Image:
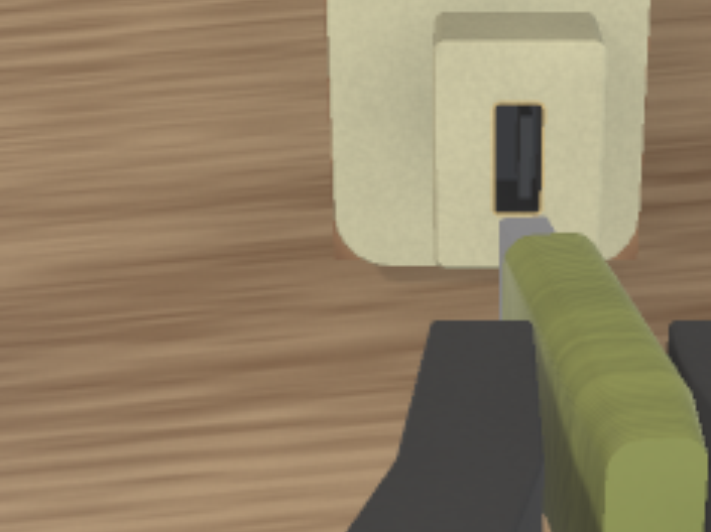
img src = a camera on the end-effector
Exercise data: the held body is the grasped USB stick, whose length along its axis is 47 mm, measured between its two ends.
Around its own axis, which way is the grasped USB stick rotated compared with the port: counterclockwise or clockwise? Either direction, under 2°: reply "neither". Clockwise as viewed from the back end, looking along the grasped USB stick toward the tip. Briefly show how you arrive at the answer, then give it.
Across its tip, its midline runs from x=498, y=278 to x=545, y=275
Matched to the port, that would run from x=498, y=278 to x=545, y=275
So it's rolled about 0°
=> neither

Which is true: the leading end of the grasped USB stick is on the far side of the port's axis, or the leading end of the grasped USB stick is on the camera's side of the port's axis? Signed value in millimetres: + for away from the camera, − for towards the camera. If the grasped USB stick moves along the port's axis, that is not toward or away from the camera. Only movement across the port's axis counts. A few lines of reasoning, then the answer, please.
Tip at x=522, y=276, port at x=517, y=159
Gap along the axis ≈ 32.2 mm
Pushed straight in, it lands at x=511, y=168
Its miss has a component of 8.3 px away from the camera
Scale that way ≈ 8.53 px/mm
Offset = 8.3 / 8.53 = 1.0 mm
=> 1.0

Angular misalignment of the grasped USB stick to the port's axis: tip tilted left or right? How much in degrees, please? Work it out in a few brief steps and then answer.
Tip at x=522, y=276
30 mm back along its center line: x=595, y=421
If it were straight, that would be at x=536, y=425
The difference has a component of 59.3 px right
At about 13.13 px/mm, that's 59.3 / 13.13 = 4.5 mm
Its back end leans asin(4.5 / 30) = 9° that way, so its tip points left
=> 9° left

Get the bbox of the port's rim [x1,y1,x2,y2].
[493, 103, 542, 213]

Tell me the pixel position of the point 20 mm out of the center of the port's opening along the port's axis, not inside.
x=524, y=221

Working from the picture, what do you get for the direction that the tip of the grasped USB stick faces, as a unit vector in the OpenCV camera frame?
[-0.15, -0.42, 0.90]

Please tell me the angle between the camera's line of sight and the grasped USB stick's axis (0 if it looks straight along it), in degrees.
24
